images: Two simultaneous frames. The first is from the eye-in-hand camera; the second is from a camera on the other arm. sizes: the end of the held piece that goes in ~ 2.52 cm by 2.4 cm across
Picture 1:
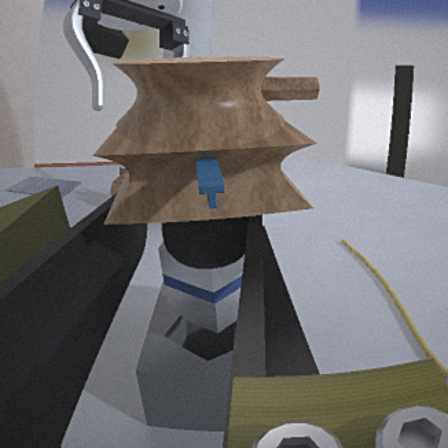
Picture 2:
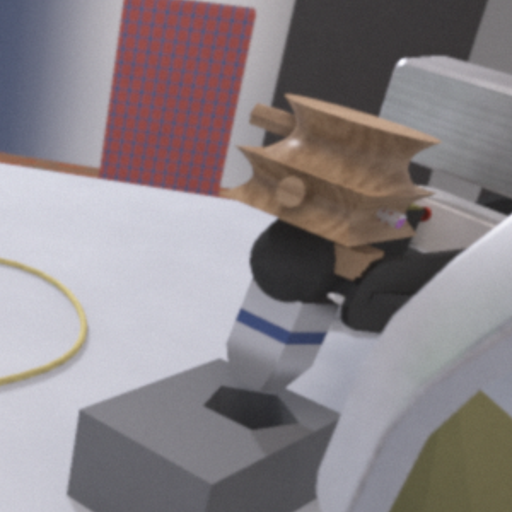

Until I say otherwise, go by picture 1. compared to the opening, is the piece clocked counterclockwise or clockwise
counterclockwise

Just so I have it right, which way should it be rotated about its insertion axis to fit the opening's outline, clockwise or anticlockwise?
Clockwise

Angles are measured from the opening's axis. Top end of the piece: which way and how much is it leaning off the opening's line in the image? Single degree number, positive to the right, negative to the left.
-5.1°

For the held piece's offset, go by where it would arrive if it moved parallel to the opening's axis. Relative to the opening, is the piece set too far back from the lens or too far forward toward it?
Too far forward toward the lens, 1.1 mm.

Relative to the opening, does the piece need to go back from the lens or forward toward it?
Back from the lens, 1.1 mm.

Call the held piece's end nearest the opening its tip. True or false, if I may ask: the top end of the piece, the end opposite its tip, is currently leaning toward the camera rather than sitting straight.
True

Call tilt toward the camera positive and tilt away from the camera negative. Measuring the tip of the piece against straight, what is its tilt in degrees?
-7.4°

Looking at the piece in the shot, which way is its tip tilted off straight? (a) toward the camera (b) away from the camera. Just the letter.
b

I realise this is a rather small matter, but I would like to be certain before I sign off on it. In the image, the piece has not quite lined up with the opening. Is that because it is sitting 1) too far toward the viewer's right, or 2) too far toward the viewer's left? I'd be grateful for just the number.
1

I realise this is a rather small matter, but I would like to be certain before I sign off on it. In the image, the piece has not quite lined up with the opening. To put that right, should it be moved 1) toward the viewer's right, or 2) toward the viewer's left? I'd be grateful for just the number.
2

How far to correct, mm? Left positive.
1.6 mm
